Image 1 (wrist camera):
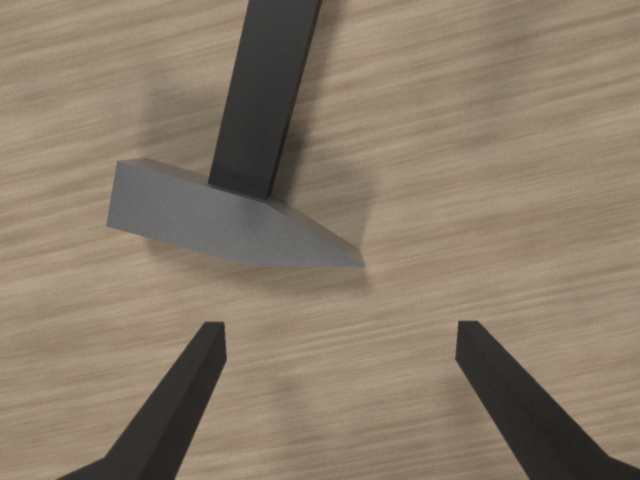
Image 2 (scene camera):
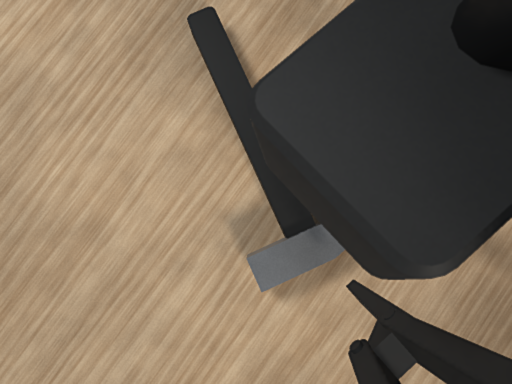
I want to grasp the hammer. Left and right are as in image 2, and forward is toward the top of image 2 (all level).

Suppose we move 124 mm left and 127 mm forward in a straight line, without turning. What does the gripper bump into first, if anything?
Nothing
